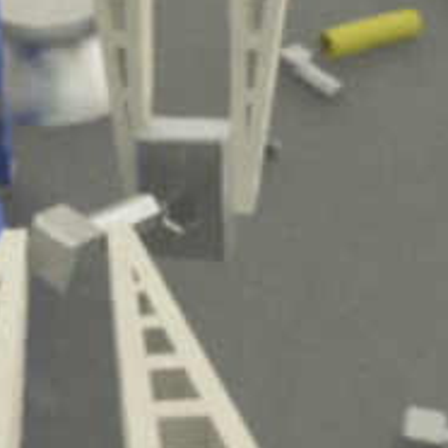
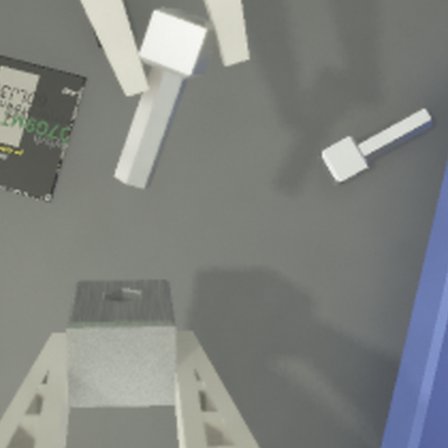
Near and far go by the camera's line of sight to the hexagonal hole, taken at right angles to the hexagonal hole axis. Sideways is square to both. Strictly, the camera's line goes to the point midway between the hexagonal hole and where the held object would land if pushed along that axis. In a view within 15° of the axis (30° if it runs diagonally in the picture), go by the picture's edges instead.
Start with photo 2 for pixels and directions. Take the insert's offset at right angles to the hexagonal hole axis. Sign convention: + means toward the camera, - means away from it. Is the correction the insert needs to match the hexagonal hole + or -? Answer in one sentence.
The correction is -.
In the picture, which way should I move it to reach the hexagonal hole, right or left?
left
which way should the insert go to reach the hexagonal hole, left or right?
left
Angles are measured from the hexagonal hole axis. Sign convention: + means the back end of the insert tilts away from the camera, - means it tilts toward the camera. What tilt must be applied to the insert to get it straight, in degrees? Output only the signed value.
+4
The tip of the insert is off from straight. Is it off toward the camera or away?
away
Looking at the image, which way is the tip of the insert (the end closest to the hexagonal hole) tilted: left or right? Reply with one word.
left
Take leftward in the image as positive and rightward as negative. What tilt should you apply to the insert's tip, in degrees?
-19°
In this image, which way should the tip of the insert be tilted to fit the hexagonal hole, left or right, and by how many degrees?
Right, 19 degrees
